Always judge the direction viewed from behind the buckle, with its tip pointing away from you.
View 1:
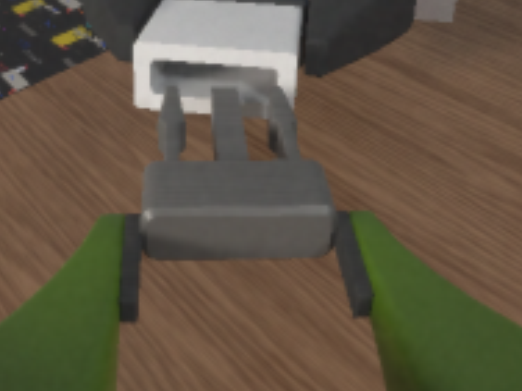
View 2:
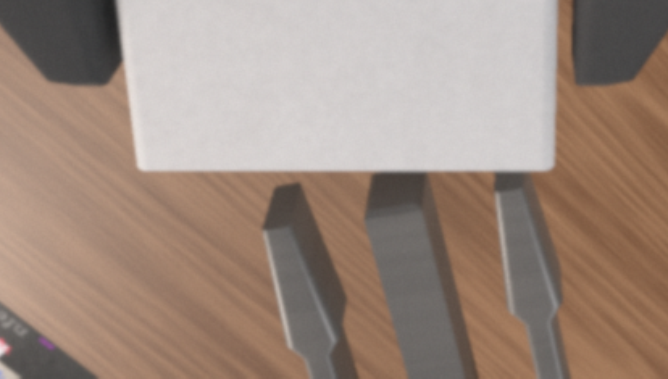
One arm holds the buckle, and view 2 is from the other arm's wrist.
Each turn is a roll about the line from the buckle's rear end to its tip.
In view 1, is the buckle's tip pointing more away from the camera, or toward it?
away
